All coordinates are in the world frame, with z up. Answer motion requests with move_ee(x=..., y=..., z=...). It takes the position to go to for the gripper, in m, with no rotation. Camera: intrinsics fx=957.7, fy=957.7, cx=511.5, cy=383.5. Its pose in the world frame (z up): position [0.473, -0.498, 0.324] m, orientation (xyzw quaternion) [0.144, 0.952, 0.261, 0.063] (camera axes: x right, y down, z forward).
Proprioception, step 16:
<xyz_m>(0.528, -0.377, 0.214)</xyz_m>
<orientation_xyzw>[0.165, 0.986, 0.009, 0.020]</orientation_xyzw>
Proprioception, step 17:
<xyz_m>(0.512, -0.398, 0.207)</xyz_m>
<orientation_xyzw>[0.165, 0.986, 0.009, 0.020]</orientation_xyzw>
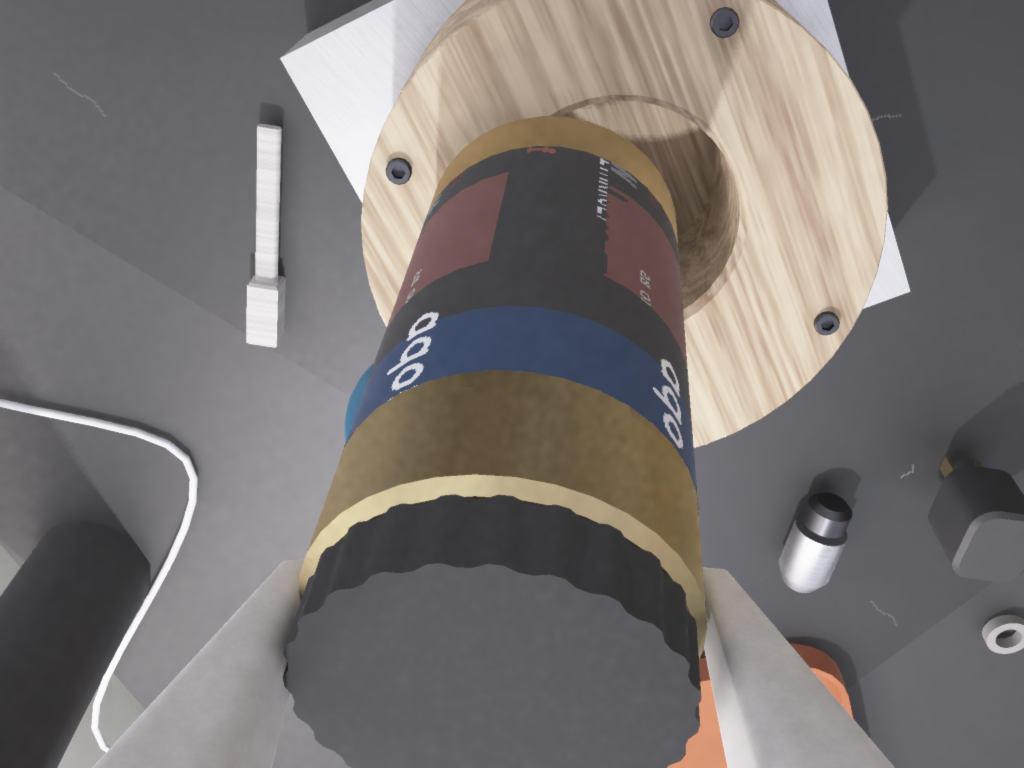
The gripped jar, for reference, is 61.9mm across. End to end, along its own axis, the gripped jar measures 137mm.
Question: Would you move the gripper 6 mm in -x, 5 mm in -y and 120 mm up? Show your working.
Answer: Now at (0.512, -0.398, 0.207)
Move by (-0.006, -0.005, 0.120)
x: 0.512 - 0.006 = 0.506
y: -0.398 - 0.005 = -0.403
z: 0.207 + 0.120 = 0.327
Final answer: move_ee(x=0.506, y=-0.403, z=0.327)
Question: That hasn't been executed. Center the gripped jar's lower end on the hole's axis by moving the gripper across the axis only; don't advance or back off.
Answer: move_ee(x=0.496, y=-0.392, z=0.207)
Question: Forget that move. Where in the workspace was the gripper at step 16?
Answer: (0.528, -0.377, 0.214)
